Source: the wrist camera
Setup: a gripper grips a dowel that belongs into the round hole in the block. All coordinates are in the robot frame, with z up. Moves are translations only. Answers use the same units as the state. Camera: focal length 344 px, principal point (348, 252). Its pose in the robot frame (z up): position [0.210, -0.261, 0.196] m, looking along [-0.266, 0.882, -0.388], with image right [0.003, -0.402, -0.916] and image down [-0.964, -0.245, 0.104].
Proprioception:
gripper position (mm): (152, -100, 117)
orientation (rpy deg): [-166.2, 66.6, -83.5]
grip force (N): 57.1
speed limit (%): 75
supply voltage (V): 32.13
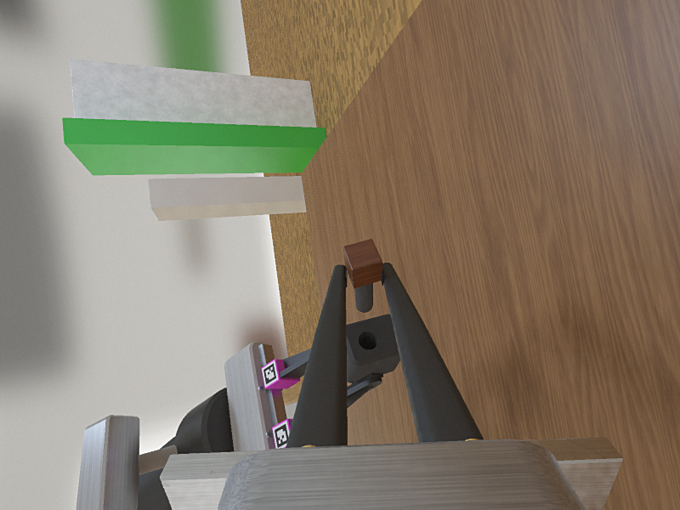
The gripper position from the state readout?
(152, -100, 117)
